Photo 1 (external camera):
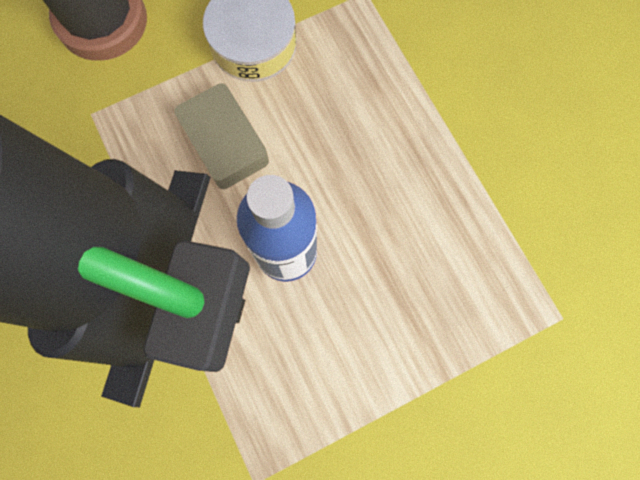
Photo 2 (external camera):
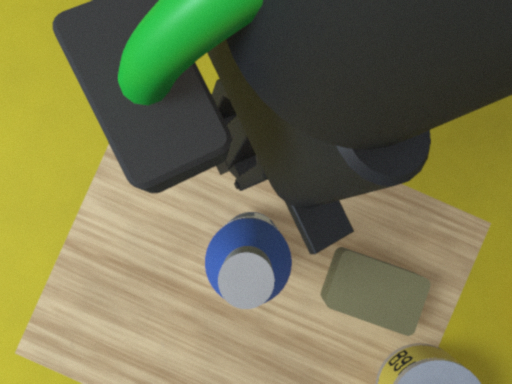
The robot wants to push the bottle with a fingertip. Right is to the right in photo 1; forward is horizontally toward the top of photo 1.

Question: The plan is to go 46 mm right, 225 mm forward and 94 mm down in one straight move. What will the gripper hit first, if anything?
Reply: The bottle
